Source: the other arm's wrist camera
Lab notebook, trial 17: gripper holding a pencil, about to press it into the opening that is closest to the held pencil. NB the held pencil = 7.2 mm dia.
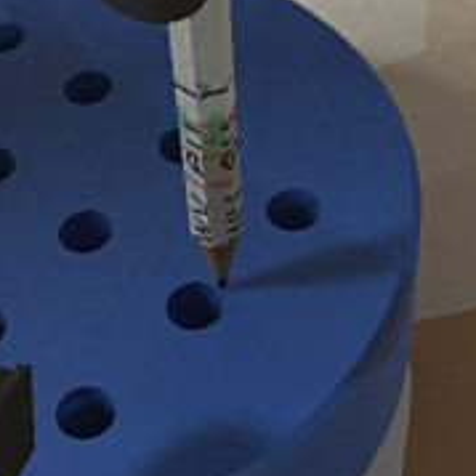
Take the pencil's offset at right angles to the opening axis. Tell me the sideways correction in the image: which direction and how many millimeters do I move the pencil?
Left, 4.3 mm
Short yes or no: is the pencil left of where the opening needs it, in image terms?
No
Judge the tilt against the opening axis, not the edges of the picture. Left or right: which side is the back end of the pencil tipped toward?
Right
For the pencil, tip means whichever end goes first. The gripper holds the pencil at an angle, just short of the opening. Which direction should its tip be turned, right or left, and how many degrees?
Right, 2 degrees
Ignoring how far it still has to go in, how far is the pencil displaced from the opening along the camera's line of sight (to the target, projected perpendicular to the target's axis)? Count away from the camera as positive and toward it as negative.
+2.1 mm
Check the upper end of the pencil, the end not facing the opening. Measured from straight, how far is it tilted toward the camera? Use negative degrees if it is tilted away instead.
-3°
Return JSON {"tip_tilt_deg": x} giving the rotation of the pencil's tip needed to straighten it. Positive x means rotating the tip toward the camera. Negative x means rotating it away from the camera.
{"tip_tilt_deg": -3}
